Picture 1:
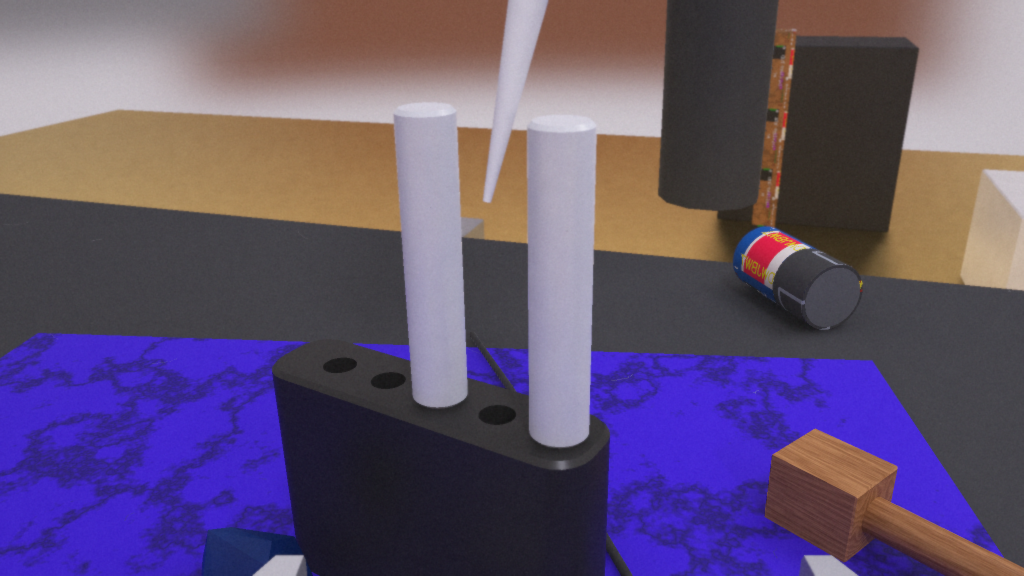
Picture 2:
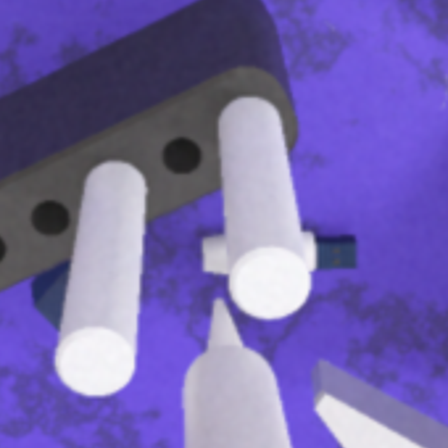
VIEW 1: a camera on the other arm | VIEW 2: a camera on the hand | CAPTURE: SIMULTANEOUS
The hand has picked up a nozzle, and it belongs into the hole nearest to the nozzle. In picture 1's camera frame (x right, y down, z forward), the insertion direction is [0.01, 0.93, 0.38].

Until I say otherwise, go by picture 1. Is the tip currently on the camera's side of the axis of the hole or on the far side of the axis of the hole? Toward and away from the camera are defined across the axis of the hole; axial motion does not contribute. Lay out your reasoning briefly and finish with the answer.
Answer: Picture 1: tip at (486, 201), hole at (497, 414)
Picture 2: tip at (219, 302), hole at (181, 156)
Let g be the gap along the axis, d the offset away from picture 1's camera, and s the offset to the right in picture 1
s ≈ -1.1 mm
In picture 1 it looks 42.7 mm out along the axis: 0.86 g + 0.52 d = 42.7
In picture 2 it looks 6.9 mm across the axis (right is positive): -0.88 d + 0.48 s = 6.9
Solving: g = 54.8 mm, d = -8.4 mm
So: camera's side
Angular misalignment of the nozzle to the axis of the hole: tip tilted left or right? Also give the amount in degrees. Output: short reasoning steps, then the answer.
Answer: Tip at (486, 201)
30 mm back along its center line: (517, 50)
If it were straight, that would be at (482, 47)
The difference has a component of 35.3 px right
At about 5.24 px/mm, that's 35.3 / 5.24 = 6.7 mm
Its back end leans asin(6.7 / 30) = 13° that way, so its tip points left
So: left, 13 degrees
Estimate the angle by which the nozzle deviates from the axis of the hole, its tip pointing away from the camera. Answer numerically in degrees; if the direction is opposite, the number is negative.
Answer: -7
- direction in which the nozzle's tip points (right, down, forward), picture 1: [-0.21, 0.95, 0.25]
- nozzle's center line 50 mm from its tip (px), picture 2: (230, 398)
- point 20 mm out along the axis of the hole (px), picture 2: (181, 195)
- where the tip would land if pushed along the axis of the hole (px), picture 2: (212, 176)
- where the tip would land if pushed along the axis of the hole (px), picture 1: (493, 434)
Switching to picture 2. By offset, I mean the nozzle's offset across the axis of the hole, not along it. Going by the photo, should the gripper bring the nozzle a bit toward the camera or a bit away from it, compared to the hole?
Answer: A bit toward the camera, 5.2 mm.
